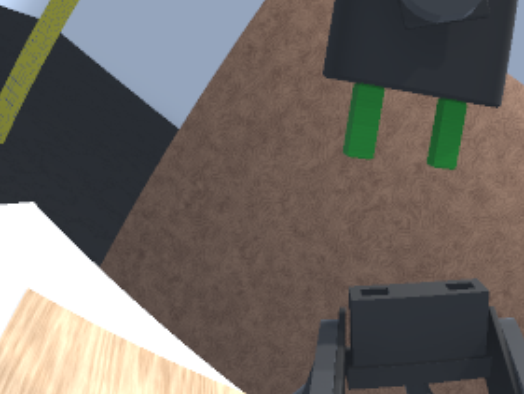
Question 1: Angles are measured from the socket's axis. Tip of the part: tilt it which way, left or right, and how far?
11° to the right
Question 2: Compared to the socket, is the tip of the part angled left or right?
Left.
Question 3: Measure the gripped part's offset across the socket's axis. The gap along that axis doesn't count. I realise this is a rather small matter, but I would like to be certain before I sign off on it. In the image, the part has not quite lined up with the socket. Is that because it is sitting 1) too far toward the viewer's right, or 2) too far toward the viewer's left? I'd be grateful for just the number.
2
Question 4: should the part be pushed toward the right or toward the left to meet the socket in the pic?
toward the right
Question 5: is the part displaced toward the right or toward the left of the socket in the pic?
toward the left
